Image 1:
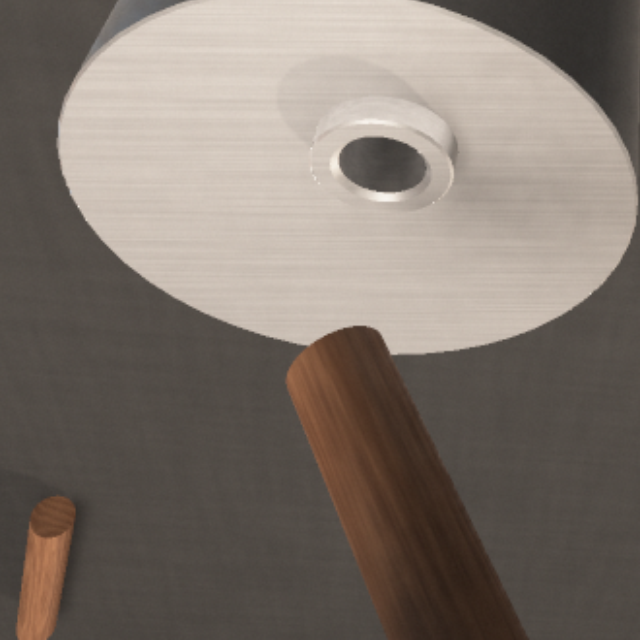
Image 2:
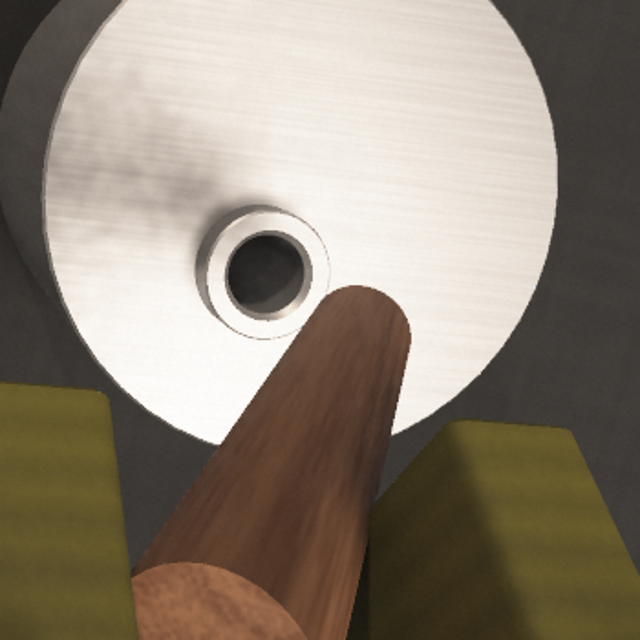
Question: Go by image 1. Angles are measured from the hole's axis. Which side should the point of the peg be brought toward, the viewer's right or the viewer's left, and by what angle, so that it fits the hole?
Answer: The viewer's right, 30°
